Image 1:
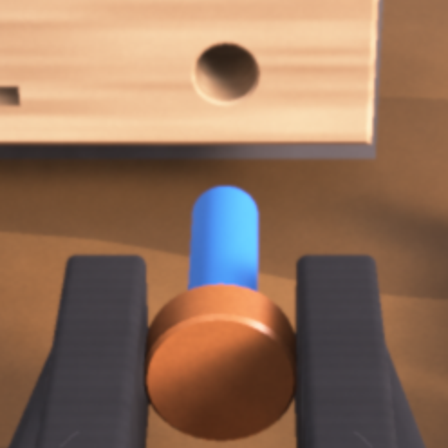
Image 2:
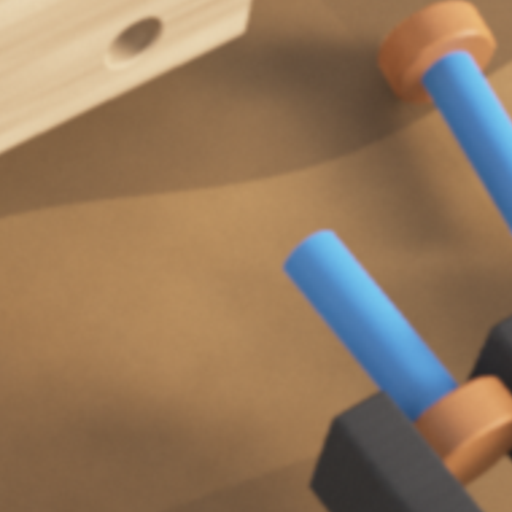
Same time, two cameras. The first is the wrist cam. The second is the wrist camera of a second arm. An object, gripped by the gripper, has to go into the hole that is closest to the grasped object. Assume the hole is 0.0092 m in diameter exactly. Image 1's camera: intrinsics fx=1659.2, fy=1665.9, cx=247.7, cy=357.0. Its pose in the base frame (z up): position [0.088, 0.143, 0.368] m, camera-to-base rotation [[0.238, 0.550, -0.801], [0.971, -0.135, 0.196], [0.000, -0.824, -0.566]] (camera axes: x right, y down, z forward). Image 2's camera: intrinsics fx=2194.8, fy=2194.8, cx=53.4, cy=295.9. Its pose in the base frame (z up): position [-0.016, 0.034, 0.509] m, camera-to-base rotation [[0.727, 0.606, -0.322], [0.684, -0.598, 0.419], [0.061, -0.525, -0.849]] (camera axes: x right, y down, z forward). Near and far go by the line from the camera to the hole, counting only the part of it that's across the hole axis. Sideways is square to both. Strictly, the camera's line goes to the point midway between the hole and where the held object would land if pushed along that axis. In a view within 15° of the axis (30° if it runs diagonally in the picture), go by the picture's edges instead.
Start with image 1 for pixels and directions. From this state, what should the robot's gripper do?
It's lined up and straight, so slide it straight in.
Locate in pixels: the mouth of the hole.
[225, 74]
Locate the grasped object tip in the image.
[224, 215]
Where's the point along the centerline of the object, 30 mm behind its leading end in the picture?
[221, 348]
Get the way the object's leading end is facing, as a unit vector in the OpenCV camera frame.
[0.00, -0.56, 0.83]
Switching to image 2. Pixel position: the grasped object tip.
[308, 252]
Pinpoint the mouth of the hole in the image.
[134, 43]
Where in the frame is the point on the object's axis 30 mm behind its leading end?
[446, 420]
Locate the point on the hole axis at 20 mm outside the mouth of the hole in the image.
[215, 142]
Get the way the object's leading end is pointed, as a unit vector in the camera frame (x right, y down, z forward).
[-0.54, -0.73, 0.42]
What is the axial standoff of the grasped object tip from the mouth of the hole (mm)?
41 mm
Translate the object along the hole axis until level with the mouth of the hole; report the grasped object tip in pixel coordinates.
[136, 42]
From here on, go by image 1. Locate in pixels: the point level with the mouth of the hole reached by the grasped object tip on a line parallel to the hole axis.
[228, 75]
